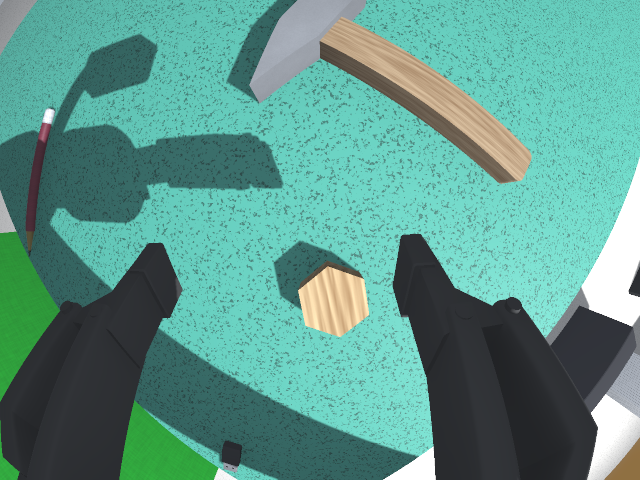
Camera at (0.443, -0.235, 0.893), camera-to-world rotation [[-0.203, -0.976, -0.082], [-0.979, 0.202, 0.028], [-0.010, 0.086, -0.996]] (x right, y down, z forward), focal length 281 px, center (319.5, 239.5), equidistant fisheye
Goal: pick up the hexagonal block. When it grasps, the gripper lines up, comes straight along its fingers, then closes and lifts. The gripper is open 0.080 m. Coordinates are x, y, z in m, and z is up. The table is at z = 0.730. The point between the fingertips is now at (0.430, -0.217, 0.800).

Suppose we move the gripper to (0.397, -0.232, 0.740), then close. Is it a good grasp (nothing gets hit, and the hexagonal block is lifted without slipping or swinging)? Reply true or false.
true
